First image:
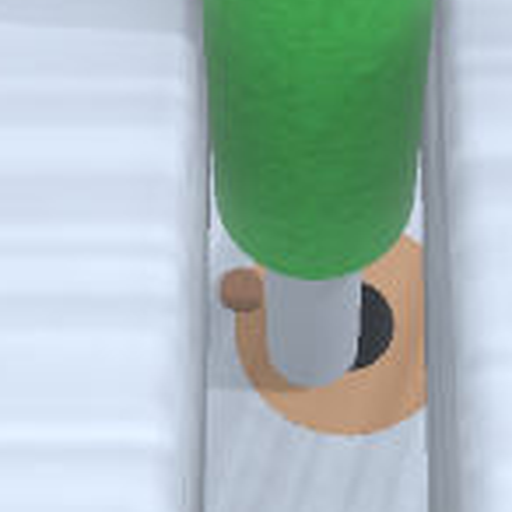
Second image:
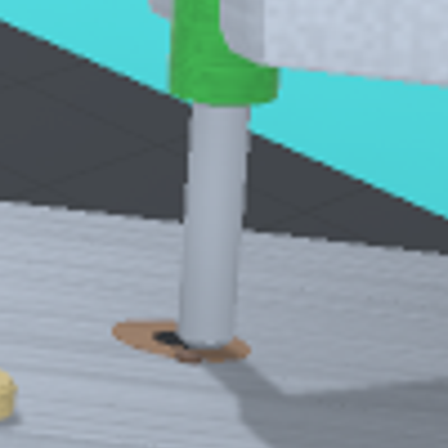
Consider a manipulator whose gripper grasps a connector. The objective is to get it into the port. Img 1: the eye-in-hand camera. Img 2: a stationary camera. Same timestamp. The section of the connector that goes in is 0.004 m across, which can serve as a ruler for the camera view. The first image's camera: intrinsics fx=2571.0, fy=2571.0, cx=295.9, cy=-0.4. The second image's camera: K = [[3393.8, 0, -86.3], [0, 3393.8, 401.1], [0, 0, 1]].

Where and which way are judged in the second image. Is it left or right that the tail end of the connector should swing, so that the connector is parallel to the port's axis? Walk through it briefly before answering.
Tip at (204, 343)
20 mm back along its center line: (224, 64)
If it were straight, that would be at (249, 65)
The difference has a component of 24.5 px left
At about 14.63 px/mm, that's 24.5 / 14.63 = 1.7 mm
Its tail end leans asin(1.7 / 20) = 5° that way, so its tip points right
Final answer: Right

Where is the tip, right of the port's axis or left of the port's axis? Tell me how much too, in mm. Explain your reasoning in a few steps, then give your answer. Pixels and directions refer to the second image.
Tip at (204, 343), port at (180, 340)
Gap along the axis ≈ 0.3 mm
Pushed straight in, it lands at (204, 347)
Its miss has a component of 24.2 px right
Scale that way ≈ 14.24 px/mm
Offset = 24.2 / 14.24 = 1.7 mm
Final answer: Right, 1.7 mm

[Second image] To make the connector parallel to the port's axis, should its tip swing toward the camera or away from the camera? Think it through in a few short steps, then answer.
If it were straight, the connector would be seen about 75° from end-on
It's seen about 73° from end-on
Its tail end leans 75 - 73 = 2° toward the camera, so its tip points away from the camera
Final answer: Toward

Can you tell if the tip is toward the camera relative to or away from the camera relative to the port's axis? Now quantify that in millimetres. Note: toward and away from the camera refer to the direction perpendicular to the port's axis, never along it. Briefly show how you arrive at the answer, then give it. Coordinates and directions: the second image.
The second image: tip at (204, 343), port at (180, 340)
The first image: tip at (312, 348), port at (346, 324)
Let g be the gap along the axis, d the offset away from the second image's camera, and s the offset to the right in the second image
s ≈ 1.7 mm
In the second image it looks 0.1 mm out along the axis: 0.97 g + 0.25 d = 0.1
In the first image it looks -1.5 mm across the axis (right is positive): 0.91 d - 0.41 s = -1.5
Solving: g = 0.3 mm, d = -0.9 mm
Final answer: Toward, 0.9 mm
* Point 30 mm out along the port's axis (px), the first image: (355, 88)
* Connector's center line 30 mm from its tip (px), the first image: (317, 44)
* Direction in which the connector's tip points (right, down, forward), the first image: [0.00, 0.46, 0.89]
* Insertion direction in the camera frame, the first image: [0.01, 0.38, 0.92]
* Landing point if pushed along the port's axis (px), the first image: (312, 349)

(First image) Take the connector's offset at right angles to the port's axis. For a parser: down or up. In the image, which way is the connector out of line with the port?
down

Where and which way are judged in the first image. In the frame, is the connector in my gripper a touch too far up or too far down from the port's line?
down
